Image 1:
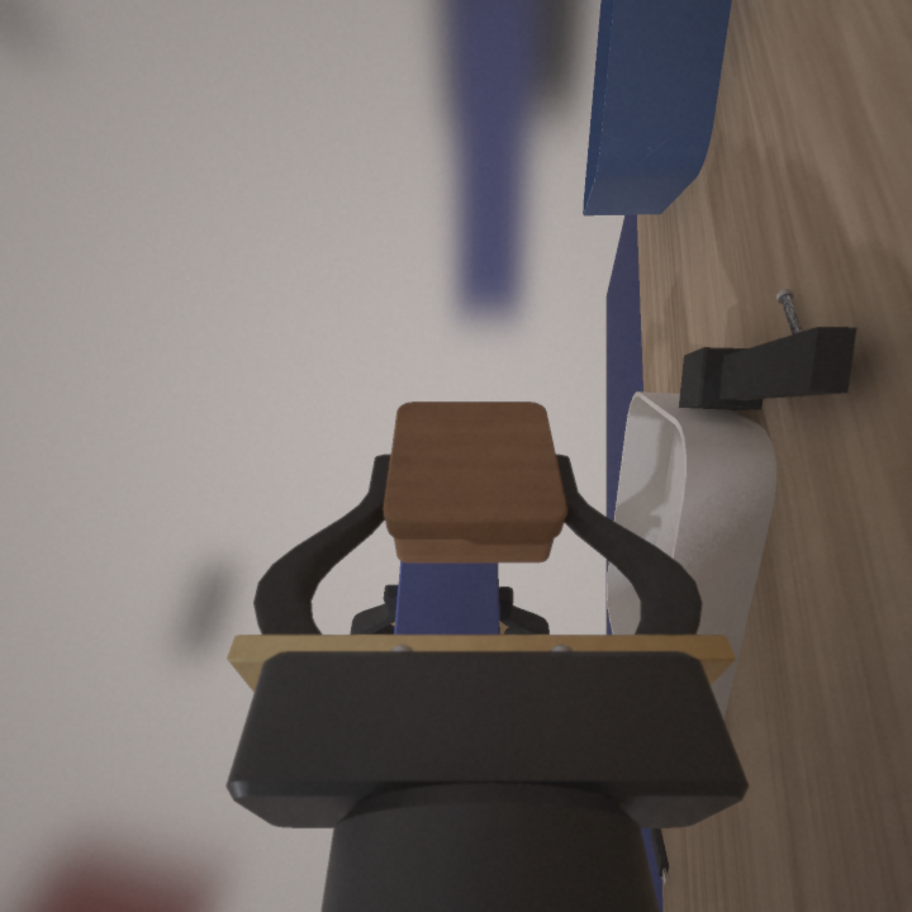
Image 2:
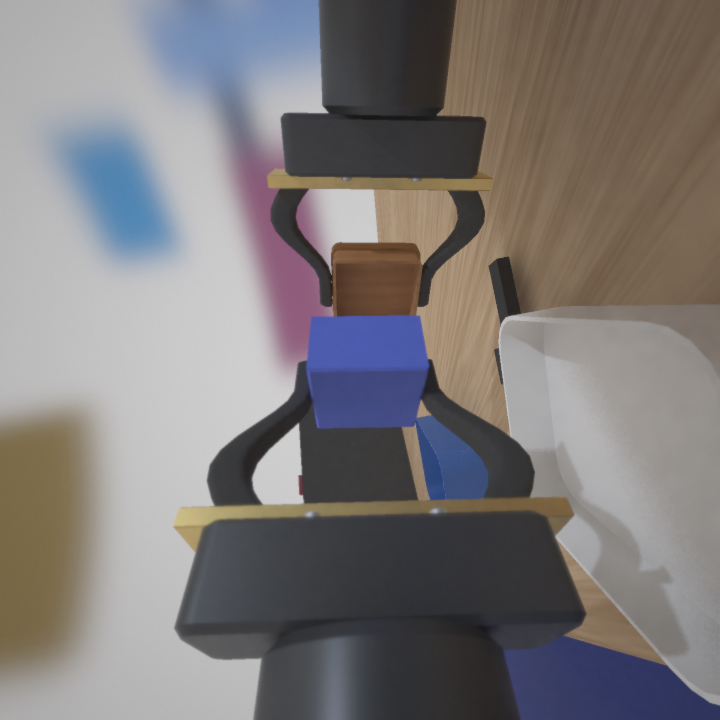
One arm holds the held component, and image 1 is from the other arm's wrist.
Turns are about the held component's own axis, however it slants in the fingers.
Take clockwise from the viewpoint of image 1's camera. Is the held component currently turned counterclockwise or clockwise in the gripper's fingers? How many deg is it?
0°
